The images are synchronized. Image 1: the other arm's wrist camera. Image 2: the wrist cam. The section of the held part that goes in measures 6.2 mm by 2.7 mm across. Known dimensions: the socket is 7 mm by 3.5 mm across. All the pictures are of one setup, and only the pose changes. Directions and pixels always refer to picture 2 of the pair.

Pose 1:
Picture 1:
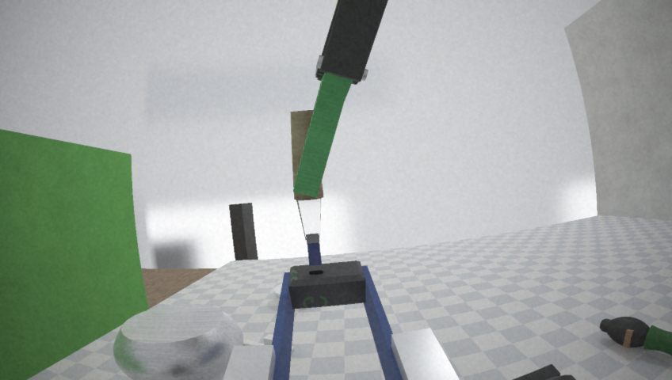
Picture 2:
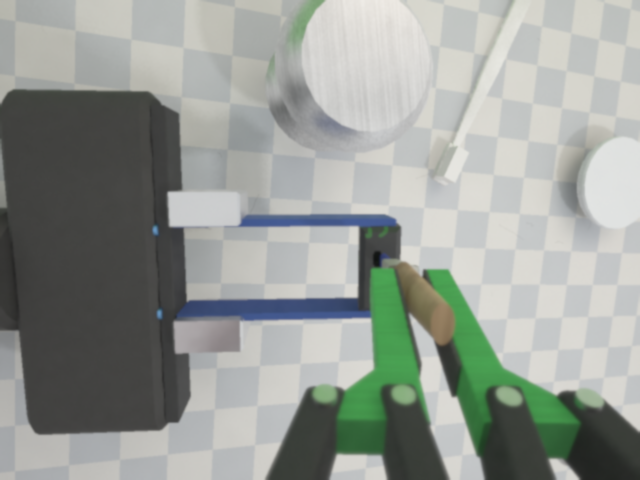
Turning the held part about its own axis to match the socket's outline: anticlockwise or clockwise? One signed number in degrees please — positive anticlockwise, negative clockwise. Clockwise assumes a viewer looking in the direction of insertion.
0

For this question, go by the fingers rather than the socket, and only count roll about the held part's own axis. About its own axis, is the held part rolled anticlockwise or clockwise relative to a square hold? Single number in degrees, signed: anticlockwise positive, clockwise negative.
0

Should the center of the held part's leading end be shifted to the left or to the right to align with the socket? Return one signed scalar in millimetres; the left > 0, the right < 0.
+2
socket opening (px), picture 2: (377, 259)
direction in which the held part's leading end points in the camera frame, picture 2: [-0.04, -0.13, 0.99]

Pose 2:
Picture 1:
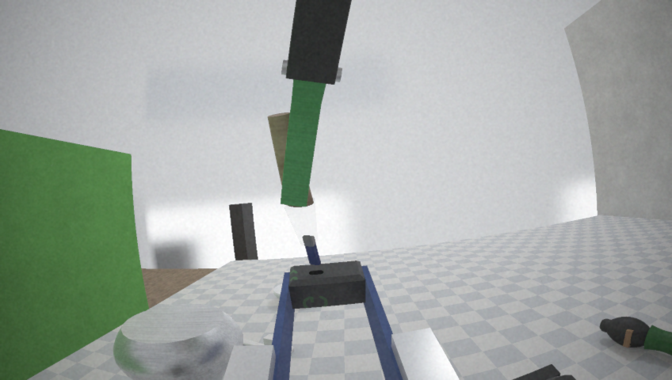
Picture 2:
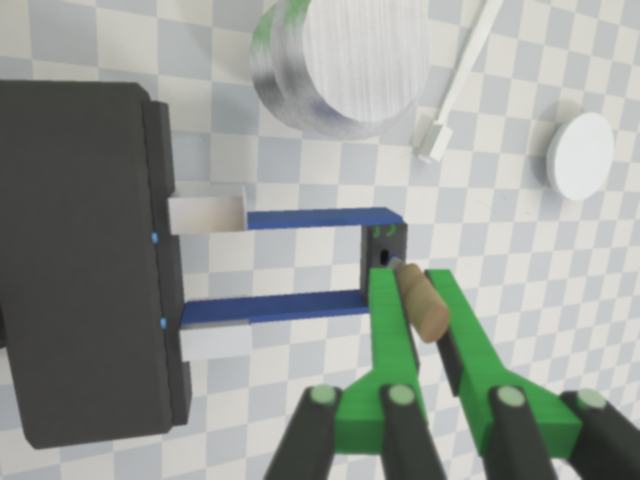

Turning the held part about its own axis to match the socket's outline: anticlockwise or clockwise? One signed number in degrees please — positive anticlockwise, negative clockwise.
+27

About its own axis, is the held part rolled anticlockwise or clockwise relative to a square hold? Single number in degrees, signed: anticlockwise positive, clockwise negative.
-27

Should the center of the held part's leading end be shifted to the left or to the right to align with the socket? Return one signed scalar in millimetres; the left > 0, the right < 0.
+2
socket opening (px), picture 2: (384, 257)
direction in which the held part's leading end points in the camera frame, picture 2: [0.03, -0.13, 0.99]
